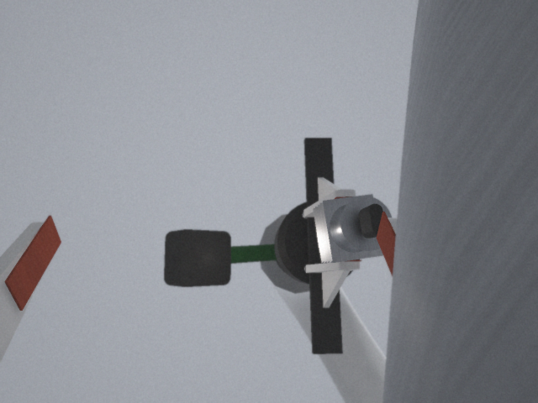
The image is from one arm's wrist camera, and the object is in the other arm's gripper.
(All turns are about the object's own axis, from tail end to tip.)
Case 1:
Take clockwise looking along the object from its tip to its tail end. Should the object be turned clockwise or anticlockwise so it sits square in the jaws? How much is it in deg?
7 degrees clockwise
